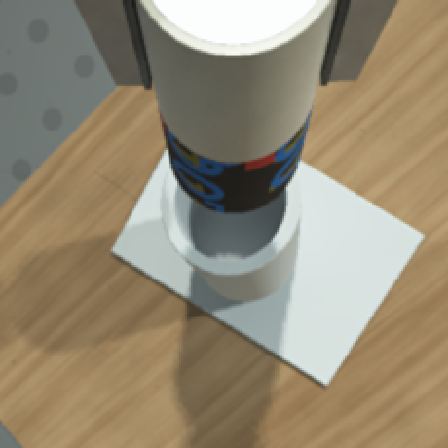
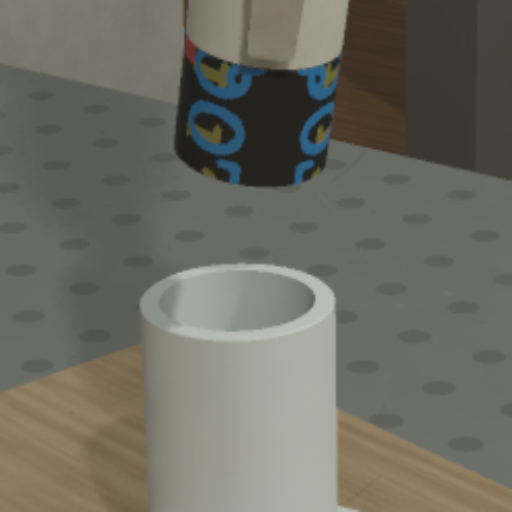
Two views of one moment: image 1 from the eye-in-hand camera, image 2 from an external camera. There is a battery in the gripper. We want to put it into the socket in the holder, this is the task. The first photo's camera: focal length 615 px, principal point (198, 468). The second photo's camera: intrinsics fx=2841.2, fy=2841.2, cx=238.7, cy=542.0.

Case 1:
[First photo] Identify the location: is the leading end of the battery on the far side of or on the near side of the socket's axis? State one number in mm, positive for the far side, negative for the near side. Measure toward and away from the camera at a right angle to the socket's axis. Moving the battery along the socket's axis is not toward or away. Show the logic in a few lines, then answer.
The first photo: tip at (234, 147), socket at (230, 202)
The second photo: tip at (249, 153), socket at (237, 300)
Let g be the gap along the axis, d the offset away from the first photo's camera, and s the offset to the right in the first photo
s ≈ 5.4 mm
In the first photo it looks 11.2 mm out along the axis: 0.26 g + 0.96 d - 0.05 s = 11.2
In the second photo it looks 31.2 mm out along the axis: 0.92 g + 0.11 d - 0.37 s = 31.2
Solving: g = 35.8 mm, d = 2.2 mm
Final answer: 2.2
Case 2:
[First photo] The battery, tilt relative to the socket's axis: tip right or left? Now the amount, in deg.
7° left
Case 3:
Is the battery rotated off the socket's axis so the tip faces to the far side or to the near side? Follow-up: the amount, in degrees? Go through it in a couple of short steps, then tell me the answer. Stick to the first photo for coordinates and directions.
Tip at (234, 147)
30 mm back along its center line: (235, 71)
If it were straight, that would be at (221, 93)
The difference has a component of 15.9 px to the far side
At about 5.31 px/mm, that's 15.9 / 5.31 = 3.0 mm
Its top leans asin(3.0 / 30) = 6° that way, so its tip points to the near side
Final answer: 6° to the near side
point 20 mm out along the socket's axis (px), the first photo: (223, 182)
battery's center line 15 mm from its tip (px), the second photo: (257, 89)
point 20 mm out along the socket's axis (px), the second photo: (234, 215)
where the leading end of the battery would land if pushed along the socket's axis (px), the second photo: (253, 307)
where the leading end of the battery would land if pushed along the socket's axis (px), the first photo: (244, 188)
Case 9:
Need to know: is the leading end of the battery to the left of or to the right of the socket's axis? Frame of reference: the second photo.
right
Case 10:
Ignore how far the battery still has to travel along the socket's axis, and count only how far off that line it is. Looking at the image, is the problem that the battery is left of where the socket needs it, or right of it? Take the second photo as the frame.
It's right of it.
